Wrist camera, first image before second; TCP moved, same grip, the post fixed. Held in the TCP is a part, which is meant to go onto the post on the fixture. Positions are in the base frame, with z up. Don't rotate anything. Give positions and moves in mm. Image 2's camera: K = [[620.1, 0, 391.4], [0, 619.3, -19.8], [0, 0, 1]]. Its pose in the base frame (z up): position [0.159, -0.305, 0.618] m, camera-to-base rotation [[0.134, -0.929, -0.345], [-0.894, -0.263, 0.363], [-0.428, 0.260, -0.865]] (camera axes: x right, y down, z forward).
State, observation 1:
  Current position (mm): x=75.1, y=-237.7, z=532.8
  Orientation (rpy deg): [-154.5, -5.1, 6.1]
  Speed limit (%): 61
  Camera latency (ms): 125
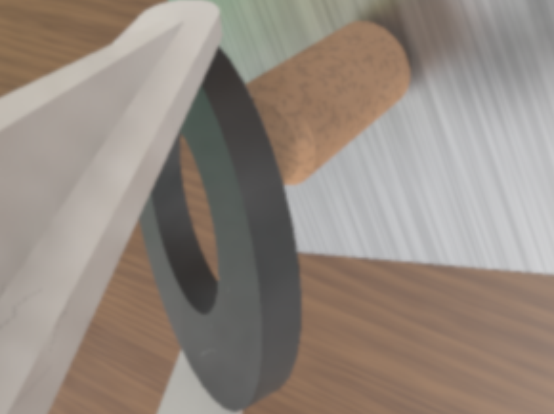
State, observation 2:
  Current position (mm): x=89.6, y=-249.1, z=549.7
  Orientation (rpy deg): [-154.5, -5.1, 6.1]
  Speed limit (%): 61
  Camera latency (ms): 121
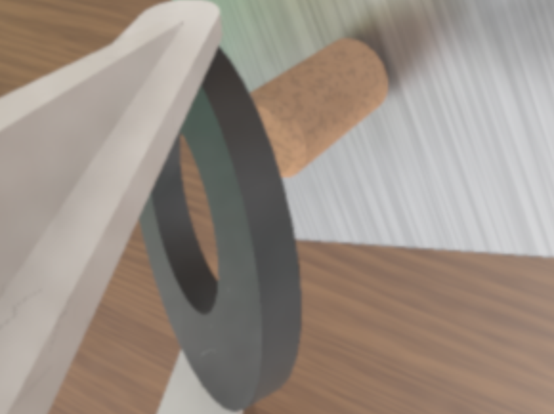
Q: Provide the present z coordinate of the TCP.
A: 549.7
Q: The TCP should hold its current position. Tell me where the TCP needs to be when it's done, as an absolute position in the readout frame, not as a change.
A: x=89.6, y=-249.1, z=549.7
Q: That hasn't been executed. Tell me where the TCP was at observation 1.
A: x=75.1, y=-237.7, z=532.8
